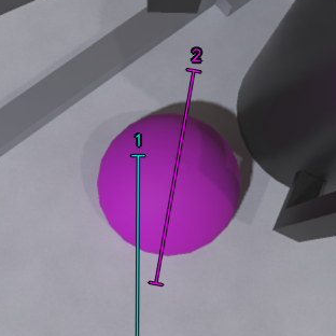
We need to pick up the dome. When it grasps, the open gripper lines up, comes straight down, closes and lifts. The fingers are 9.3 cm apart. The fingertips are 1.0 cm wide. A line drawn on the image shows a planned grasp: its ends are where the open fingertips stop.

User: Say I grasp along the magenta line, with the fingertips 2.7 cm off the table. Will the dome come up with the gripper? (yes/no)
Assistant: no
